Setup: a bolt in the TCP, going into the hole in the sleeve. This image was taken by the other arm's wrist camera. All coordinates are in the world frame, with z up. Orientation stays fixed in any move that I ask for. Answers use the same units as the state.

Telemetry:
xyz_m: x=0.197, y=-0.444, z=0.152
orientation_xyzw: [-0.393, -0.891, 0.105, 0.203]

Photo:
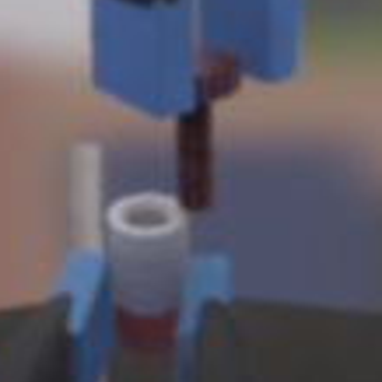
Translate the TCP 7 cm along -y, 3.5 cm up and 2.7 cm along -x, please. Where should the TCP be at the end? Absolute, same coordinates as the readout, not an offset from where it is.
x=0.170, y=-0.514, z=0.187
